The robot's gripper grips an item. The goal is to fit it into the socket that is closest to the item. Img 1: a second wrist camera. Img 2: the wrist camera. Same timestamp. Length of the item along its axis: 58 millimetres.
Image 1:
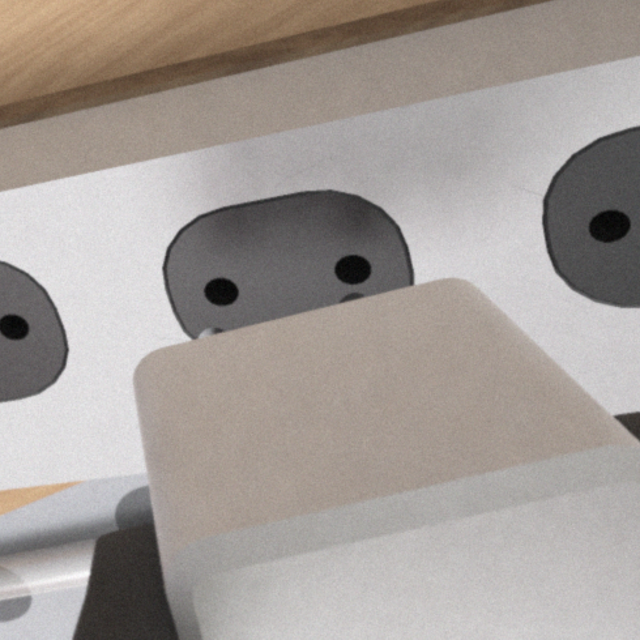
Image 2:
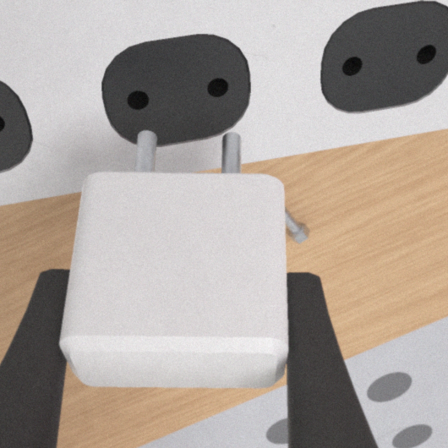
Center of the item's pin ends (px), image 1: [282, 323]
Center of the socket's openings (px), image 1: [285, 281]
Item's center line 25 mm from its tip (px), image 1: [330, 414]
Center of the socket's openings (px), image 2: [178, 94]
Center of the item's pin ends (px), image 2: [189, 136]
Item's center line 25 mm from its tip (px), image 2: [184, 226]
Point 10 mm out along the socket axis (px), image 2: [185, 118]
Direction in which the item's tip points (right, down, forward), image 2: [0.00, -0.88, 0.47]
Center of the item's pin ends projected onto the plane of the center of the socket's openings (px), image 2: [180, 102]
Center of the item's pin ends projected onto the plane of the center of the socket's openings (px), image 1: [280, 268]
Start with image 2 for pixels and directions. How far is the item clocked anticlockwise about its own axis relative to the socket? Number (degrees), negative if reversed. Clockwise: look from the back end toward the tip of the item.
-2
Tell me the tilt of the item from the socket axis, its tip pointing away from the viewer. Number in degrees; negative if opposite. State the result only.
-8
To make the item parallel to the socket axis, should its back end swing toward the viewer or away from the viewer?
Toward
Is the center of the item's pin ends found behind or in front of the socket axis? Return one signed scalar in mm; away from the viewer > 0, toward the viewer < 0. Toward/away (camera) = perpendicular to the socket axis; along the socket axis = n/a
2.4
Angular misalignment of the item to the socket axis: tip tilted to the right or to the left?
Right
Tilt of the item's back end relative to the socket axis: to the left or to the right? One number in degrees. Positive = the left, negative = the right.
14
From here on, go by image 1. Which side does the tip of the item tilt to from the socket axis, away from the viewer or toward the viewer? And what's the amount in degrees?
Away, 12°
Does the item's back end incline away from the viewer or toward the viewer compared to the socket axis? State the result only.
Toward
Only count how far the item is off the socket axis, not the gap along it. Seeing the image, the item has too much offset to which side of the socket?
The left
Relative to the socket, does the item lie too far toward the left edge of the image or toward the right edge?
It lies too far toward the left edge.
